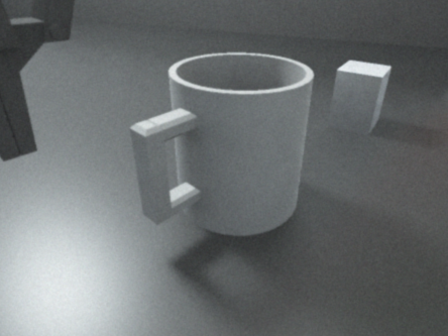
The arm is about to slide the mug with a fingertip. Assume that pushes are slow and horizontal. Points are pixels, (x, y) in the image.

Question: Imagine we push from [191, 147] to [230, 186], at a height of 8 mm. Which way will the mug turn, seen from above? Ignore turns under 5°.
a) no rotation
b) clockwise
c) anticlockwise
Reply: a
